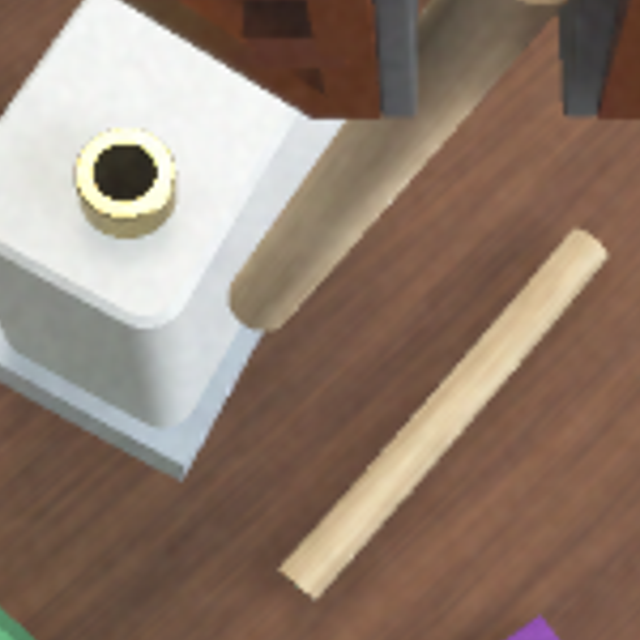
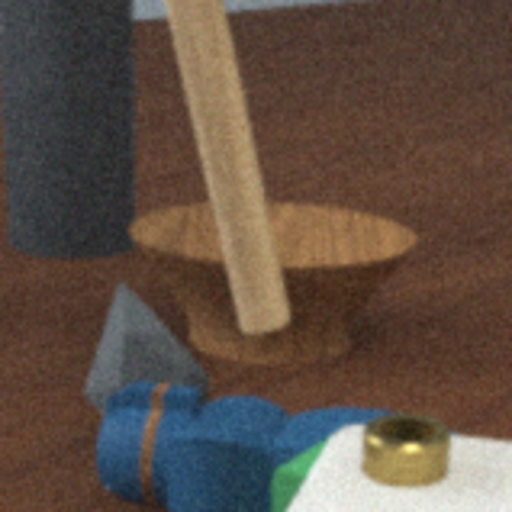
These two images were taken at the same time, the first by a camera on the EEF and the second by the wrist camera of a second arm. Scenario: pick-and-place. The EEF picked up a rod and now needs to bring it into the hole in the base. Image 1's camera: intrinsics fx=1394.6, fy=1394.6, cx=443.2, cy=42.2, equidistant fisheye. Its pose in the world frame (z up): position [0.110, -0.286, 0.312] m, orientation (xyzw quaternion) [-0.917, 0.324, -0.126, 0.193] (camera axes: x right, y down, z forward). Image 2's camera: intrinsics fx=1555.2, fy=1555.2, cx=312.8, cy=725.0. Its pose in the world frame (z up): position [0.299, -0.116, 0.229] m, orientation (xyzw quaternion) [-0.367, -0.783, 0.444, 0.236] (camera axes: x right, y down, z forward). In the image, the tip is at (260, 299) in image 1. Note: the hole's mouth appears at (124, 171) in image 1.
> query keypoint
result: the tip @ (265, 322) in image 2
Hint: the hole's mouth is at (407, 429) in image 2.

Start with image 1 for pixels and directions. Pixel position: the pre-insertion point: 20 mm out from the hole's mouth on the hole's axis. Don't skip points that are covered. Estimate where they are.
(113, 90)
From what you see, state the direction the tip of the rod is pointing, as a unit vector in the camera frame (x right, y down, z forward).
[-0.35, 0.46, 0.81]
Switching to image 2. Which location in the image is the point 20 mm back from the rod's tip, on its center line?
(233, 179)
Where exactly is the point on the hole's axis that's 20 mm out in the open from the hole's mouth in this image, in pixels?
(415, 284)
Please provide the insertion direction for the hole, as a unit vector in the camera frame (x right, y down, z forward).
[-0.02, 0.82, 0.57]
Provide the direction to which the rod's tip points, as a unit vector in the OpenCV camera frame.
[0.19, 0.80, 0.58]
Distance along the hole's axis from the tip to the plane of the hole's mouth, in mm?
9.2 mm
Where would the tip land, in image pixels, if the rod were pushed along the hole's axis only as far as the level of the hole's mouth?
(265, 385)
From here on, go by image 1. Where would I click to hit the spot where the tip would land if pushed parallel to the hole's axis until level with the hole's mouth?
(258, 327)
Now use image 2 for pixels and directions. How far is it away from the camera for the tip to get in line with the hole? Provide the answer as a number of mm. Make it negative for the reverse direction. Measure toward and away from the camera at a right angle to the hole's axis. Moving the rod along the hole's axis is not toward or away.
-14.0
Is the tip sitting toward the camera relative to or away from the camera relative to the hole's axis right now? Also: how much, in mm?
14.0 mm away
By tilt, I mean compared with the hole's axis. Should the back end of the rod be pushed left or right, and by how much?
Right, 12.3°
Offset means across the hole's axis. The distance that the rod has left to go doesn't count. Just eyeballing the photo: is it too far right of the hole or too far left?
It's too far left.
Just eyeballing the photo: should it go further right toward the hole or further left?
It should go further right.
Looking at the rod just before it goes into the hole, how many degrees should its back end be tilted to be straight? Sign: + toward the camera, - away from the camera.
-1.6°
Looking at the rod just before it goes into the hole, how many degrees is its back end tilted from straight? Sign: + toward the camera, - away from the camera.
+1.6°
